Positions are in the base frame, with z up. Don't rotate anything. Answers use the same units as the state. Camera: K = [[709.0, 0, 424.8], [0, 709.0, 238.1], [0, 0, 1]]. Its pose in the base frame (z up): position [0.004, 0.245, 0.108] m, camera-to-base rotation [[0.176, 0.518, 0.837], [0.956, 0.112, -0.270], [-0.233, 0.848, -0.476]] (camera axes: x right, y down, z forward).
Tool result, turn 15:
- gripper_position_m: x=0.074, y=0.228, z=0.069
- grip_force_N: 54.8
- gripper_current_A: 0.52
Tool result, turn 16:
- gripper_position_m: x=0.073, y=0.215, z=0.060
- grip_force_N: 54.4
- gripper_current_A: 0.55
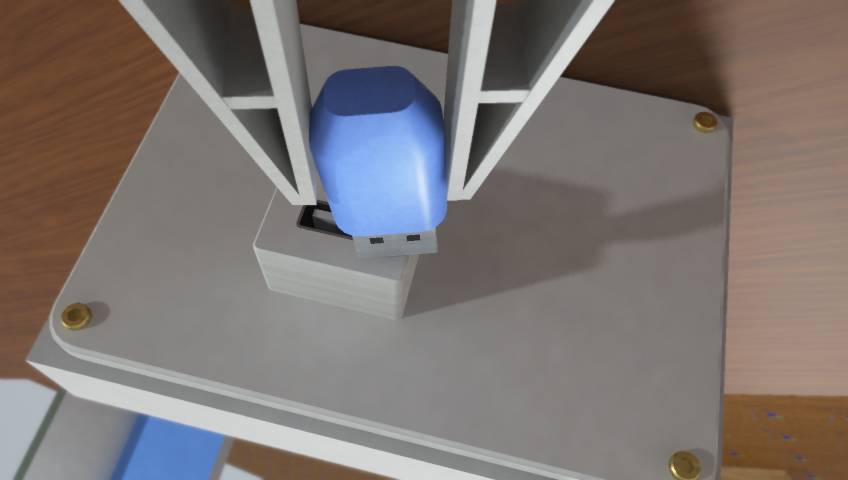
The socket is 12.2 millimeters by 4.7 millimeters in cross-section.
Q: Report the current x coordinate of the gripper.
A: 0.073
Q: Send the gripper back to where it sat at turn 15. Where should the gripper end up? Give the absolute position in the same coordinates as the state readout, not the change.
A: x=0.074, y=0.228, z=0.069
